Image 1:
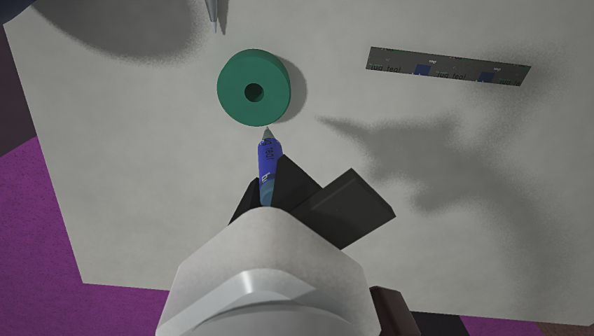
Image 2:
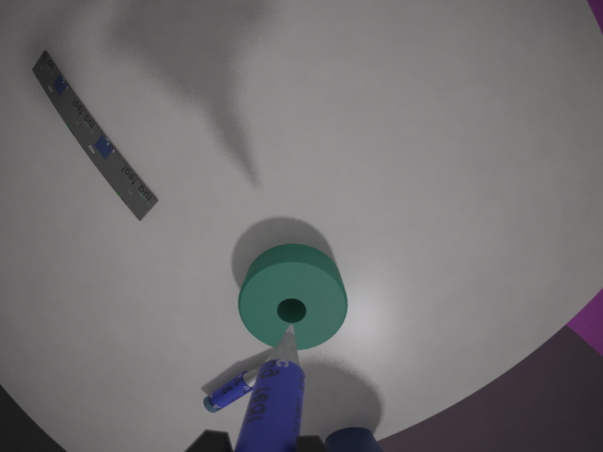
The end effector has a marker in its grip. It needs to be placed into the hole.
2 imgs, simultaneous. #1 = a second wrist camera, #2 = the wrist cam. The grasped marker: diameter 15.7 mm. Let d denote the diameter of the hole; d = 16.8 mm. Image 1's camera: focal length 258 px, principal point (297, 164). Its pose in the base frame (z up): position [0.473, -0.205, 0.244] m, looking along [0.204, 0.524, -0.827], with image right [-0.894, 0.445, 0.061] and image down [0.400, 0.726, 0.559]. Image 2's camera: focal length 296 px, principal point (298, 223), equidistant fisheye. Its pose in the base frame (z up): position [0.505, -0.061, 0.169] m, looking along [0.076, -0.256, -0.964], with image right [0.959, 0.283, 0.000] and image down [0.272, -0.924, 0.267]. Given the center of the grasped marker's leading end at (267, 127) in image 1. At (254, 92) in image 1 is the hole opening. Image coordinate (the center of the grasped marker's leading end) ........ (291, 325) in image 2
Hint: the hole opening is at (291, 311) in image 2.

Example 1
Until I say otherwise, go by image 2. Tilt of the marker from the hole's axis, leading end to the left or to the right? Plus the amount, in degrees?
5° right

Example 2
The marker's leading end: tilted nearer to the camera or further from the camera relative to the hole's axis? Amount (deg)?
3° further

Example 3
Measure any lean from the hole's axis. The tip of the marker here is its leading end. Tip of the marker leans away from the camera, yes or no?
Yes

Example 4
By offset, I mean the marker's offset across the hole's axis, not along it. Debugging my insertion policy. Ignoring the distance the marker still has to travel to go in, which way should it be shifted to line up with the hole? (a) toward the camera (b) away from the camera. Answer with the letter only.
b

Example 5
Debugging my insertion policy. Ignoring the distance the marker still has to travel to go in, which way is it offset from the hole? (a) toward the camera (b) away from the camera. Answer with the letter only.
a
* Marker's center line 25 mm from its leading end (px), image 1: (269, 142)
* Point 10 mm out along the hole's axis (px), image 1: (253, 96)
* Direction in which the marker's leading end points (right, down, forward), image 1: [-0.15, -0.54, 0.83]
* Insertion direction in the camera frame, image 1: [-0.06, -0.56, 0.83]
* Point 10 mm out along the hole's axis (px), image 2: (291, 320)
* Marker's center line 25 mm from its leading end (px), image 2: (284, 362)
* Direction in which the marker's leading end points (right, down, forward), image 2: [0.08, -0.22, 0.97]
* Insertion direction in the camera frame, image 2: [0.00, -0.27, 0.96]
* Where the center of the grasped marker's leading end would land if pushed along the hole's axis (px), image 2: (292, 283)
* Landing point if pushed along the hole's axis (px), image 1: (268, 107)

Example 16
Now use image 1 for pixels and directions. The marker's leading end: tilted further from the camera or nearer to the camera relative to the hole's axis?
Further

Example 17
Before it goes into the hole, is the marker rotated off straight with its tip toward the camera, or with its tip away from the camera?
It's rotated with its tip away from the camera.

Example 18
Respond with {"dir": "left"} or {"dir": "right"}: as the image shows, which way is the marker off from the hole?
{"dir": "right"}

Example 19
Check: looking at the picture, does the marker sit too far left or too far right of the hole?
Too far right
